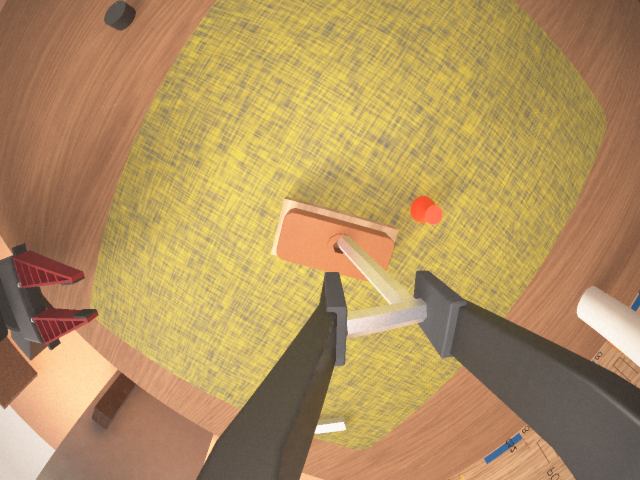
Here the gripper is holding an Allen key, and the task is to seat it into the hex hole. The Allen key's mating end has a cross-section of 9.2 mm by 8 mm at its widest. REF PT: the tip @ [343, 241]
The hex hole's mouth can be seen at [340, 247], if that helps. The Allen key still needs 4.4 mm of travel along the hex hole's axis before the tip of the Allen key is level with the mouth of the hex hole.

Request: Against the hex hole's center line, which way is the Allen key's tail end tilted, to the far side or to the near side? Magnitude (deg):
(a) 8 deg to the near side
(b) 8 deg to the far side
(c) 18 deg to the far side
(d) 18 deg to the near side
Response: b
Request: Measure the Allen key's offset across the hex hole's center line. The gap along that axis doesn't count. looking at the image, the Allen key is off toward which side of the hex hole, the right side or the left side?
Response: the right side
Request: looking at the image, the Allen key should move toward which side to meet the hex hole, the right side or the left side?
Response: the left side
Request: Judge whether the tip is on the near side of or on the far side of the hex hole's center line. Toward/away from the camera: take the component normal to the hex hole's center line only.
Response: Near side
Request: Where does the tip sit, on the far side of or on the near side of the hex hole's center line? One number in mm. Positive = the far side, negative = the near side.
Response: -4.0
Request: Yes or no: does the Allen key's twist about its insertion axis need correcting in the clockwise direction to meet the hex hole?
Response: Yes
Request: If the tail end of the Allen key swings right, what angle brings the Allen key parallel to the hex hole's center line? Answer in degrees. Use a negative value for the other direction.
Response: -13
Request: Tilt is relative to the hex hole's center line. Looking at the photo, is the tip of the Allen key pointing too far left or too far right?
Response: It's pointing too far left.
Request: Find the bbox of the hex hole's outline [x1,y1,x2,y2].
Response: [333, 240, 347, 253]
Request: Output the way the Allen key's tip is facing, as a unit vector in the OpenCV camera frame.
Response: [-0.26, -0.33, 0.91]
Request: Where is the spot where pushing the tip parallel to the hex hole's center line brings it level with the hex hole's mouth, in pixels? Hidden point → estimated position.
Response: [343, 240]
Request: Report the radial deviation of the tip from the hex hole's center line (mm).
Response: 4.9
